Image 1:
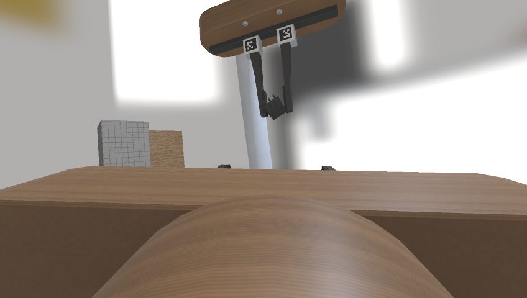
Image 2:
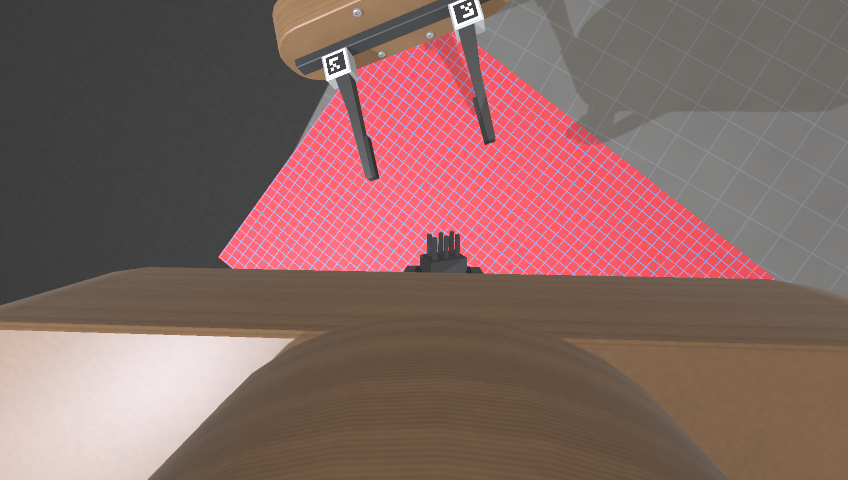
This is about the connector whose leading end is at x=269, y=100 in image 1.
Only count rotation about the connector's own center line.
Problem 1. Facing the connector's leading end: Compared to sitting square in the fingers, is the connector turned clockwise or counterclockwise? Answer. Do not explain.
Counterclockwise
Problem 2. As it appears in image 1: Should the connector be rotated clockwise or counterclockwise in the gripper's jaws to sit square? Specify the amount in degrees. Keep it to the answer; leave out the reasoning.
26 degrees clockwise
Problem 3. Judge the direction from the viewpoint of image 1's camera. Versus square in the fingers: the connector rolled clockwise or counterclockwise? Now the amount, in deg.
26 degrees counterclockwise
